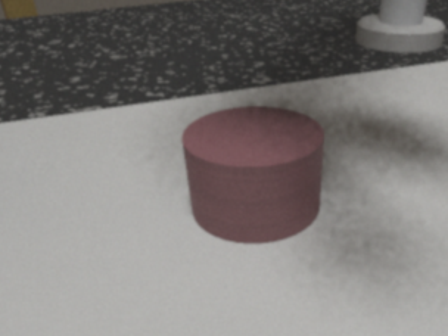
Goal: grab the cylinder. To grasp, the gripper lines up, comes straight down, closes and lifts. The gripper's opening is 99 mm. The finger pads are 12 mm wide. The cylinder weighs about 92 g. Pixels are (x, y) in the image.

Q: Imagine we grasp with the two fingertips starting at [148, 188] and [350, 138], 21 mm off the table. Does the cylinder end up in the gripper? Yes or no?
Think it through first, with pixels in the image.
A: Way in: clear.
The fingers overlap it by 15 mm from their tips.
Width at the pads: 59 mm
Once gripped, the pads press on it head-on.
Weight: about 92 g
Center of mass: [255, 169], 1 mm horizontally from the middle of where it's gripped
The pads can hold that.
Answer: Yes
